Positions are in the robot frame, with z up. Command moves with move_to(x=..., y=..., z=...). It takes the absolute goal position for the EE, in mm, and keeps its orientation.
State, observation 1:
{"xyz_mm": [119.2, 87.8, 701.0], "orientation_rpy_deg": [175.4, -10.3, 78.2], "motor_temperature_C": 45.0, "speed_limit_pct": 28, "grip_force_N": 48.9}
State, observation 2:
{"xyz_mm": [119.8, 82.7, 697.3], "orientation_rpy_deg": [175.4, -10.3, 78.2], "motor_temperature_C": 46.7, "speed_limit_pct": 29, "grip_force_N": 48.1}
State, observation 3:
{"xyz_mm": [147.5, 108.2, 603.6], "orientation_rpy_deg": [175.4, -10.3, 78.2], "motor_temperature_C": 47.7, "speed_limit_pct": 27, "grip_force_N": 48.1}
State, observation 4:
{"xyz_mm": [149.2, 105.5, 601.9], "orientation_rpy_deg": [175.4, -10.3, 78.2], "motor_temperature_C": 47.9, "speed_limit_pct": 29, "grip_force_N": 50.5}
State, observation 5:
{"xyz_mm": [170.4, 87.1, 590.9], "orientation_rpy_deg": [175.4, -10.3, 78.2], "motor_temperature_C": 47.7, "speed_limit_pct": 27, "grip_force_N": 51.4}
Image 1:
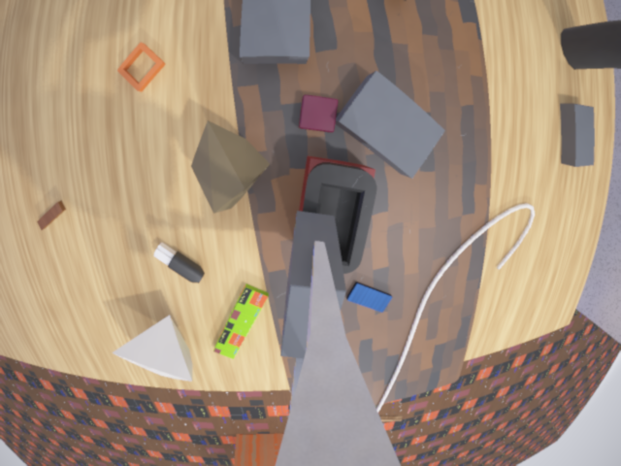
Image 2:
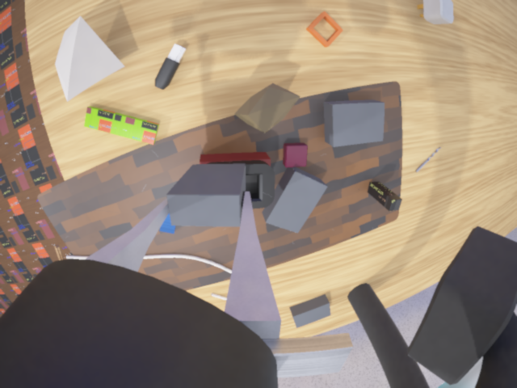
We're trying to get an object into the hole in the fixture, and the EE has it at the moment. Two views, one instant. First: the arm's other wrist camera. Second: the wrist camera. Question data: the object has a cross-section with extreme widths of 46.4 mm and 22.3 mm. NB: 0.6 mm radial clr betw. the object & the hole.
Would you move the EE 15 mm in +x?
move_to(x=185.4, y=87.1, z=590.9)
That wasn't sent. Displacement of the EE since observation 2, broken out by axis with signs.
[50.6, 4.4, -106.4]
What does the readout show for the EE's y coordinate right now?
87.1
